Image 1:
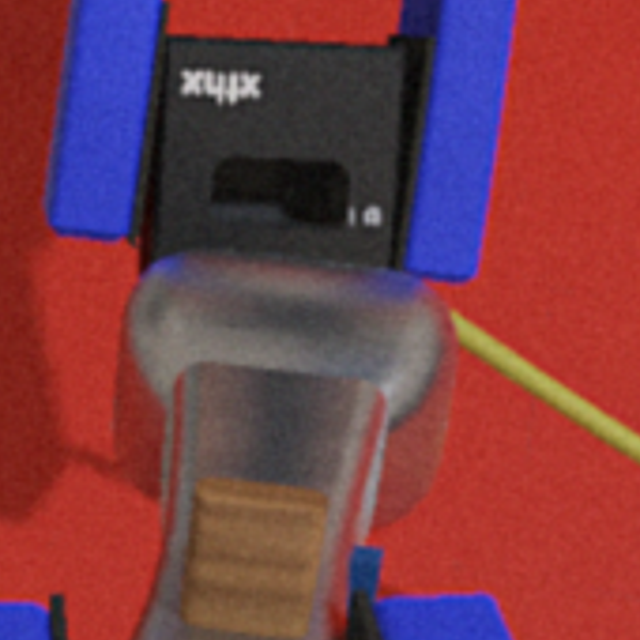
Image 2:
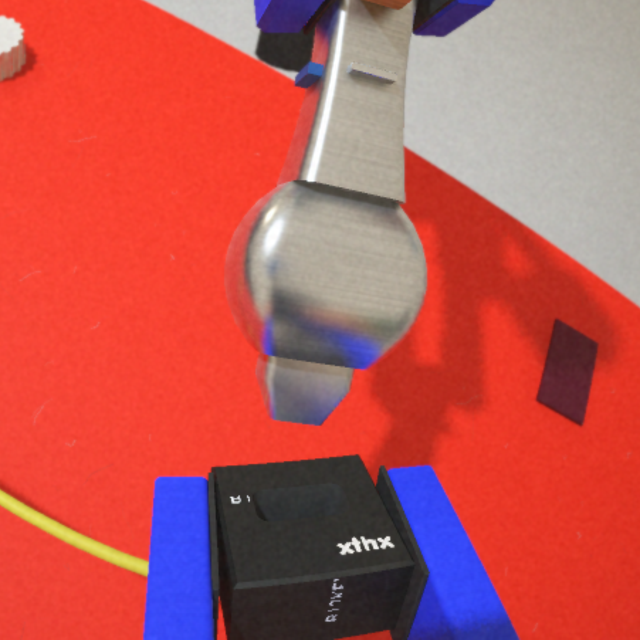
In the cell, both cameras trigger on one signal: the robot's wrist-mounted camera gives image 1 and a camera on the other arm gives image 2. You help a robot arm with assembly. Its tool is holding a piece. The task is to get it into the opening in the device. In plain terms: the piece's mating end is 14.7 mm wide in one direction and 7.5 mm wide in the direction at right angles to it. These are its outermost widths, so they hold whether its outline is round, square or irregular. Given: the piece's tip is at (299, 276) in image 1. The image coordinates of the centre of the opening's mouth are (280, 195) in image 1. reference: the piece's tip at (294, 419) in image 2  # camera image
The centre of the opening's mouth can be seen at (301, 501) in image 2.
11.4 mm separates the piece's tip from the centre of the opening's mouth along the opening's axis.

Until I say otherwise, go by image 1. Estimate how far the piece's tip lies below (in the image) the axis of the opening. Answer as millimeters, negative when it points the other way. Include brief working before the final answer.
Tip at (299, 276), opening at (280, 195)
Gap along the axis ≈ 11.4 mm
Pushed straight in, it lands at (280, 260)
Its miss has a component of 65.5 px toward the bottom of the picture
Scale that way ≈ 9.28 px/mm
Offset = 65.5 / 9.28 = 7.1 mm
Final answer: 7.1

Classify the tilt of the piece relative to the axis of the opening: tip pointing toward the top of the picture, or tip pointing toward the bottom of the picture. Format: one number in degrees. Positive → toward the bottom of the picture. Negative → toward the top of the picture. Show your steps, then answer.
Tip at (299, 276)
50 mm back along its center line: (256, 559)
If it were straight, that would be at (423, 381)
The difference has a component of 185.4 px toward the bottom of the picture
At about 13.13 px/mm, that's 185.4 / 13.13 = 14.1 mm
Its back end leans asin(14.1 / 50) = 16° that way, so its tip points toward the top of the picture
Final answer: -16

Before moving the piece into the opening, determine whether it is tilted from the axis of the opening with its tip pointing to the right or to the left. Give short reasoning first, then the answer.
Tip at (299, 276)
50 mm back along its center line: (256, 559)
If it were straight, that would be at (423, 381)
The difference has a component of 150.4 px to the left
At about 13.38 px/mm, that's 150.4 / 13.38 = 11.2 mm
Its back end leans asin(11.2 / 50) = 13° that way, so its tip points to the right
Final answer: Right
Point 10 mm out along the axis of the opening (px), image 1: (297, 205)
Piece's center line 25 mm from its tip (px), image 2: (325, 263)
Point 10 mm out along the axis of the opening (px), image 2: (307, 452)
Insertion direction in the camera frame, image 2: [0.00, 0.96, 0.29]
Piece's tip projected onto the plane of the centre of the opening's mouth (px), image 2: (288, 475)

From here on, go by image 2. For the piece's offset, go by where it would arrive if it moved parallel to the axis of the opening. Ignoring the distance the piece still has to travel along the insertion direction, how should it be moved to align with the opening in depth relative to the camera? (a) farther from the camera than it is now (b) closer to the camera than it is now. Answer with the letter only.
b

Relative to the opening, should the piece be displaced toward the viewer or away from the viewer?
Toward the viewer
